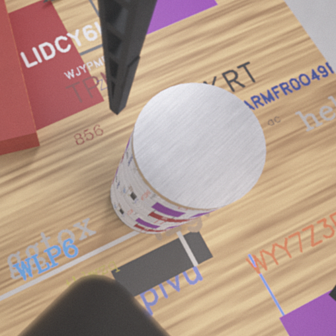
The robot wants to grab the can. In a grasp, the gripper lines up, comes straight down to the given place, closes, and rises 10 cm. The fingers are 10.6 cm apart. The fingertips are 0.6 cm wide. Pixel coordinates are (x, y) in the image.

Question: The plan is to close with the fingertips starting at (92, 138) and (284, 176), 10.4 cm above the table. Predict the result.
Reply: It's held firmly, and lifts cleanly.
